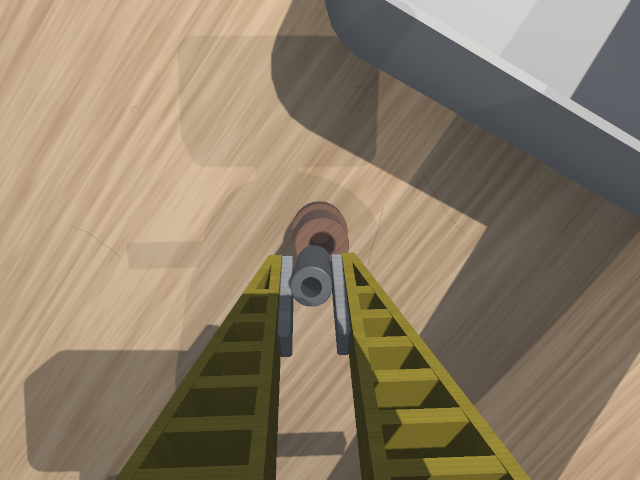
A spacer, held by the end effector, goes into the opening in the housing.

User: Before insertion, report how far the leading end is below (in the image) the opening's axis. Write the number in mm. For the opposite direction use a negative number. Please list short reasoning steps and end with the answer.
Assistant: Leading end at x=313, y=261, opening at x=321, y=245
Gap along the axis ≈ 43.4 mm
Pushed straight in, it lands at x=312, y=228
Its miss has a component of 16.7 px toward the top of the picture
Scale that way ≈ 2.89 px/mm
Offset = 16.7 / 2.89 = 5.8 mm
Final answer: -5.8

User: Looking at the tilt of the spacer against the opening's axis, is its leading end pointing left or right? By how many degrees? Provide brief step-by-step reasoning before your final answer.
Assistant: Leading end at x=313, y=261
10 mm back along its center line: x=312, y=274
If it were straight, that would be at x=314, y=274
The difference has a component of 2.0 px left
At about 4.96 px/mm, that's 2.0 / 4.96 = 0.4 mm
Its tail end leans asin(0.4 / 10) = 2° that way, so its leading end points right
Final answer: right, 2 degrees

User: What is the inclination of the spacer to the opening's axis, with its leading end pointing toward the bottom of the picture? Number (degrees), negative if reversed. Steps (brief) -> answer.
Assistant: Leading end at x=313, y=261
10 mm back along its center line: x=312, y=274
If it were straight, that would be at x=314, y=274
The difference has a component of 0.2 px toward the bottom of the picture
At about 4.77 px/mm, that's 0.2 / 4.77 = 0.0 mm
Its tail end leans asin(0.0 / 10) = 0° that way
Final answer: 0

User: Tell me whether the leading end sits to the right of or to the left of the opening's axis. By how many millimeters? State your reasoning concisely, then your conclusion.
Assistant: Leading end at x=313, y=261, opening at x=321, y=245
Gap along the axis ≈ 43.4 mm
Pushed straight in, it lands at x=312, y=228
Its miss has a component of 9.7 px left
Scale that way ≈ 2.95 px/mm
Offset = 9.7 / 2.95 = 3.3 mm
Final answer: left, 3.3 mm

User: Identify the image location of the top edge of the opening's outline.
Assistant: x=321, y=232

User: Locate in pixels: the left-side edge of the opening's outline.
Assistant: x=309, y=245

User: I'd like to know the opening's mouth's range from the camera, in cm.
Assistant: 13.1 cm

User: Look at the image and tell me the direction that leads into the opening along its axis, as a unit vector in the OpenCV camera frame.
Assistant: [-0.02, -0.20, 0.98]

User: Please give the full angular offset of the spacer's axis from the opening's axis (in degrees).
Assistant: 2 degrees
